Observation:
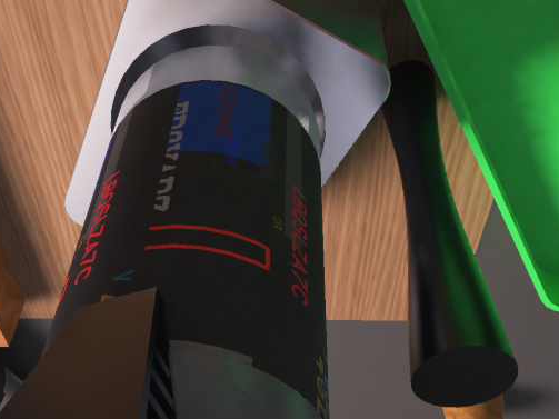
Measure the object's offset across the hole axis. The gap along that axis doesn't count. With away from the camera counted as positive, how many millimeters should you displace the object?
-1.3 mm
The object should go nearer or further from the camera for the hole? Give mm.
Nearer, 1.3 mm.
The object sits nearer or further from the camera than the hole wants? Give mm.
Further, 1.3 mm.
